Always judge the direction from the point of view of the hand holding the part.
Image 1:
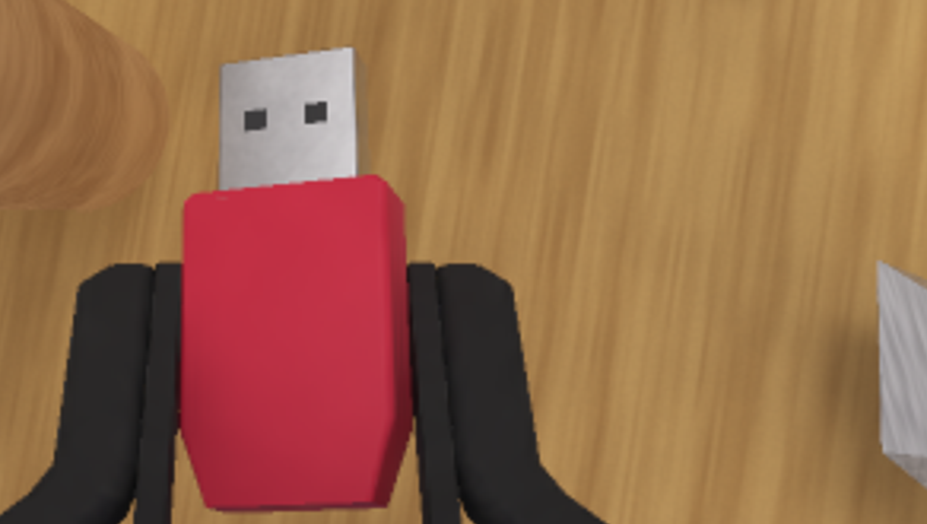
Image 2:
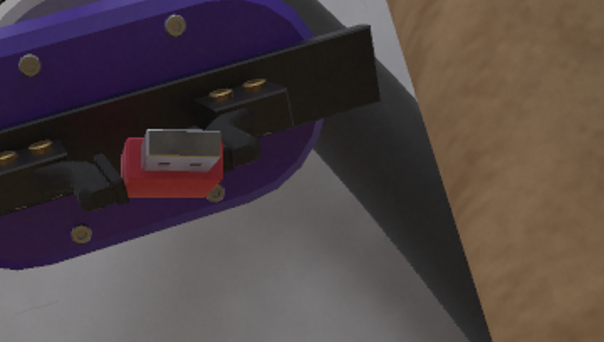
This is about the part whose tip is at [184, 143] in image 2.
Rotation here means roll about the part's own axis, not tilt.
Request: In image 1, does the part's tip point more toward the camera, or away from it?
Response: away
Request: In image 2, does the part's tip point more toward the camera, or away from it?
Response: toward
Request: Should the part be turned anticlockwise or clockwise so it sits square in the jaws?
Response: clockwise
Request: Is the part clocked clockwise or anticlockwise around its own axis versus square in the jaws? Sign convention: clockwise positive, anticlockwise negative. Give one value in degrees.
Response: -18
